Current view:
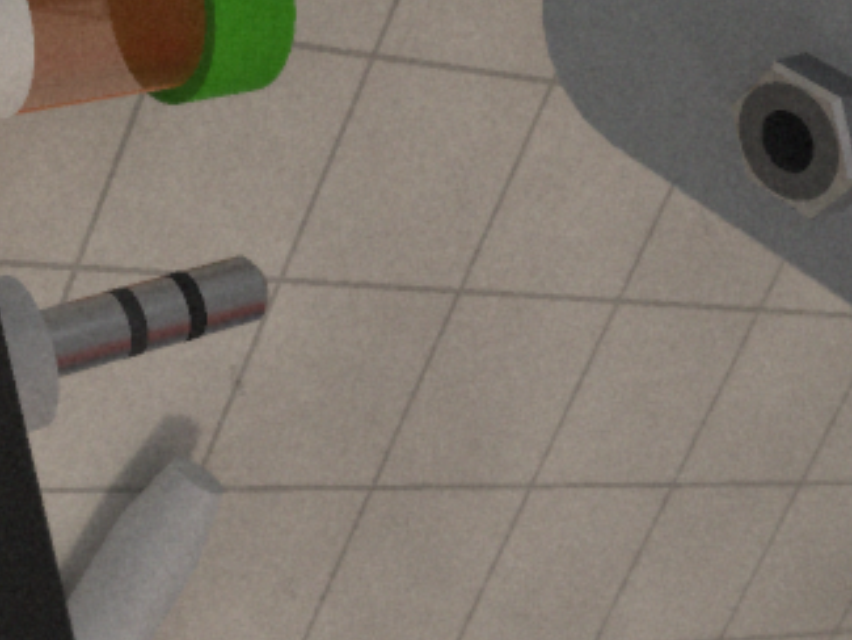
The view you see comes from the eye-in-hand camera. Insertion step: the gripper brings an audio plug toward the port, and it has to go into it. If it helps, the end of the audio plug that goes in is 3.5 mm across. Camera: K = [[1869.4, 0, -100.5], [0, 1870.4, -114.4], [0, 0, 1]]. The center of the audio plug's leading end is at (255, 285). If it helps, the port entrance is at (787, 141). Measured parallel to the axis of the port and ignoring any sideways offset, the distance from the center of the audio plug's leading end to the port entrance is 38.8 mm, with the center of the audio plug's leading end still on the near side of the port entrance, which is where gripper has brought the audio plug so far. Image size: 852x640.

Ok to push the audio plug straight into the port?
Yes. It's lined up and straight, so push it straight in.
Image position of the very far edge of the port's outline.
(764, 147)
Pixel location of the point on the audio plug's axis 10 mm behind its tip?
(91, 331)
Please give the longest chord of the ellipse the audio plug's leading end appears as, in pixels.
47
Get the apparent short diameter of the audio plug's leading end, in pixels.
23
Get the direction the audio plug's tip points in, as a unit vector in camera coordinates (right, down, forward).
[0.91, -0.15, 0.38]
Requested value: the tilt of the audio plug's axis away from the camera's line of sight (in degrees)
60
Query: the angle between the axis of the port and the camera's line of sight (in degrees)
45
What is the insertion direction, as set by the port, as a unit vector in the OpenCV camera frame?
[0.91, -0.15, 0.38]
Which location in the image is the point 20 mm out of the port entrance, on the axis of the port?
(531, 210)
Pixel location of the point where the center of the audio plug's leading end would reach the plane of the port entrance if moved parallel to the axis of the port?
(788, 141)
